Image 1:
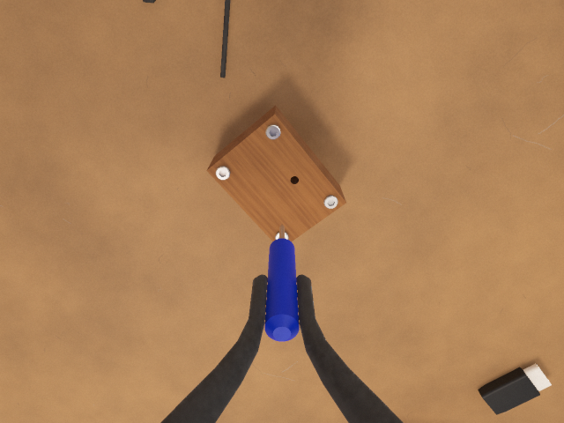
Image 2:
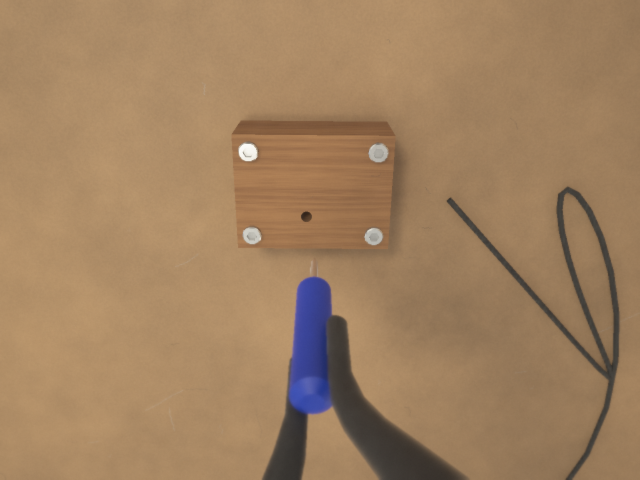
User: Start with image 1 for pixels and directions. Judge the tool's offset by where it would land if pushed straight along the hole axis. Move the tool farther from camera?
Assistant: No
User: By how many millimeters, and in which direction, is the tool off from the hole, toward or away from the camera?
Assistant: 1 mm away from the camera
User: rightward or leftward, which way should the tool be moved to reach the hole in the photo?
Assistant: rightward
